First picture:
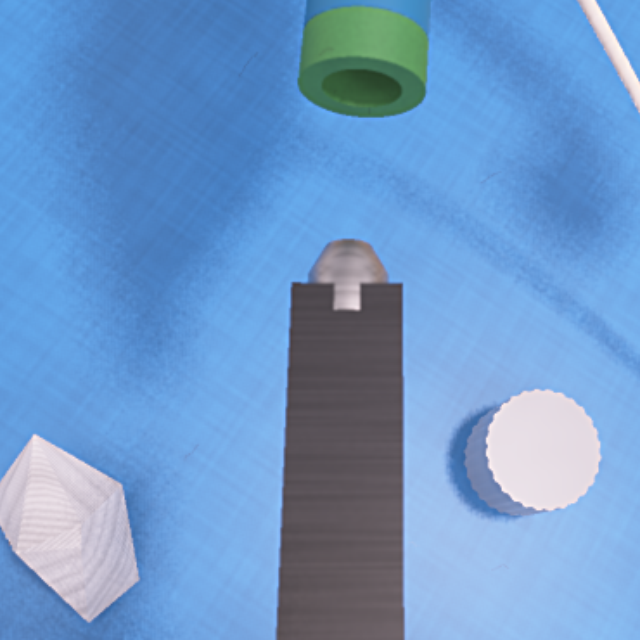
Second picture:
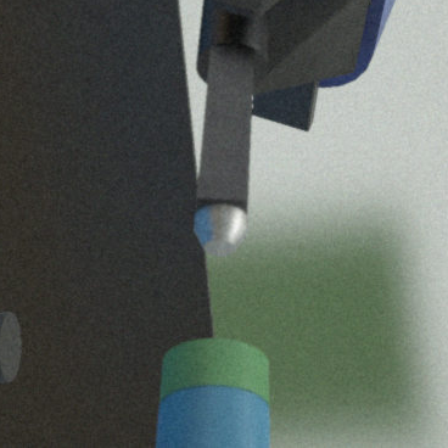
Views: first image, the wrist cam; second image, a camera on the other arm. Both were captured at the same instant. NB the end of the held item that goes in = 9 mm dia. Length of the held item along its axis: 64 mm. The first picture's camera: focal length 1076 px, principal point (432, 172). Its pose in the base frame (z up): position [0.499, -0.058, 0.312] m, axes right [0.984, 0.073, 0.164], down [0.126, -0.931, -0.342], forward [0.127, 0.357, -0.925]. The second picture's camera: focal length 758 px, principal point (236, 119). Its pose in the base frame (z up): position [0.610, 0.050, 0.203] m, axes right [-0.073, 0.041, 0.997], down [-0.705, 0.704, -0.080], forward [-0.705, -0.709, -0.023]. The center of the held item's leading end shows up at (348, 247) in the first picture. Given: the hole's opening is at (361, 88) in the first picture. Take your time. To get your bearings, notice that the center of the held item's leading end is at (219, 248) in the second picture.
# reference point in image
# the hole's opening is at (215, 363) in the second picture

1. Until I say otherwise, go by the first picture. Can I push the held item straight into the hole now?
No. Tilt the held item's rear end 3.3 deg left, pivoting on its tip. Then slide it straight in.
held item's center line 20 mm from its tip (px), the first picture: (345, 426)
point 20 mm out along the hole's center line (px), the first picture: (349, 245)
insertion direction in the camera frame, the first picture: [0.05, -0.91, 0.40]
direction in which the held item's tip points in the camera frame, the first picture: [-0.02, -0.90, 0.43]
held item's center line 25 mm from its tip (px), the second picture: (227, 131)
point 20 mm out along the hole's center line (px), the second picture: (219, 249)
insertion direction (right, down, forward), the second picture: [-0.01, 0.72, -0.69]
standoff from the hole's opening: 20.3 mm
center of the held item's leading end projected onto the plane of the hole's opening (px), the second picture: (216, 363)
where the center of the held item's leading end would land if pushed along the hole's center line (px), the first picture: (361, 88)
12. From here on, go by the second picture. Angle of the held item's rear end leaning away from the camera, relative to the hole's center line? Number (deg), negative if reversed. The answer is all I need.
-3.4
